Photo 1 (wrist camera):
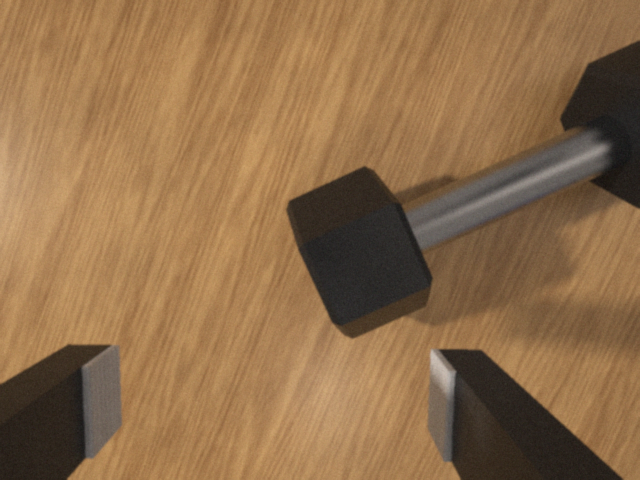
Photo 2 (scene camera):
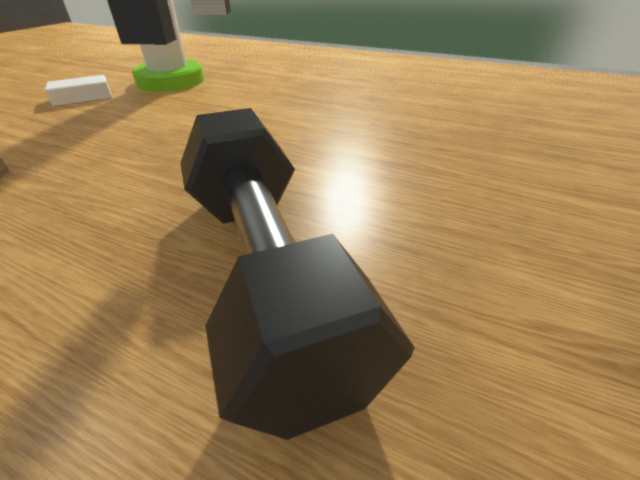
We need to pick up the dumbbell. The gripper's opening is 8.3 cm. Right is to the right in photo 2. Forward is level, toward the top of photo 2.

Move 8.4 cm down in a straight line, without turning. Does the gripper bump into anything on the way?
Yes
